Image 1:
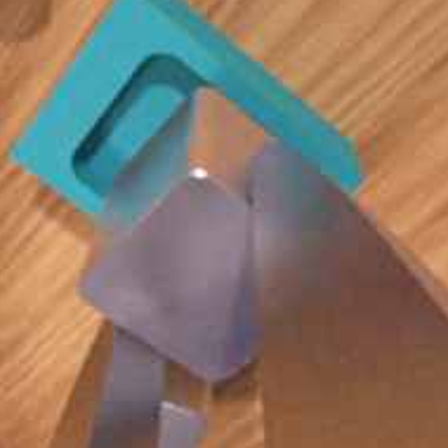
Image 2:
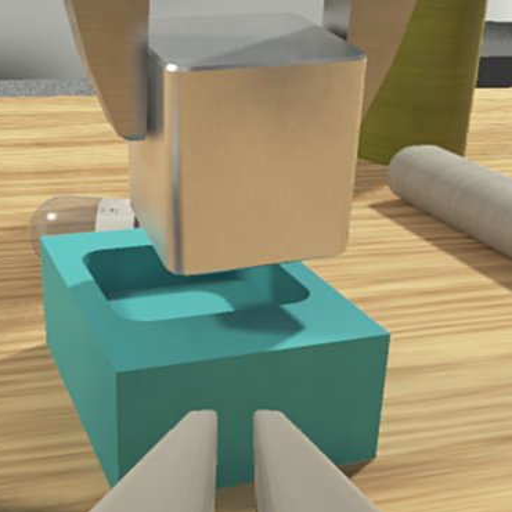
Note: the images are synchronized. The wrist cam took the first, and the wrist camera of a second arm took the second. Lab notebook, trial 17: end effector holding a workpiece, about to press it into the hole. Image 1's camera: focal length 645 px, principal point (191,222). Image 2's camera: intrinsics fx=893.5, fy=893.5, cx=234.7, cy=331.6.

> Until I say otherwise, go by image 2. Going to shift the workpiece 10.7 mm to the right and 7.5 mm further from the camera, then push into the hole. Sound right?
Not yet. That move goes the wrong way. Tilt the workpiece's back end 6° further from the camera, pivoting on its leading end. Turn it 2° anticlockwise, as seen from its back end. Move the workpiece 10.7 mm to the left and 7.5 mm further from the camera. Then guide it straight in.
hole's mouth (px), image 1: (174,160)
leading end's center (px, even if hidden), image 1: (212,185)
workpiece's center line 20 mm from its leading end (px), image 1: (210,223)
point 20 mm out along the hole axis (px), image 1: (165,186)
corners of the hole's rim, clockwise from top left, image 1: (157,40), (293,151), (188,261), (61,168)
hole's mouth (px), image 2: (191,274)
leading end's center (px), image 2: (234,227)
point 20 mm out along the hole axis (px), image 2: (193,202)
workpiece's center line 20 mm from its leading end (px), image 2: (236,151)
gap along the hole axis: 16.0 mm
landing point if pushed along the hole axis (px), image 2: (232,286)
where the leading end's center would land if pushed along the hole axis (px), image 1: (216,164)
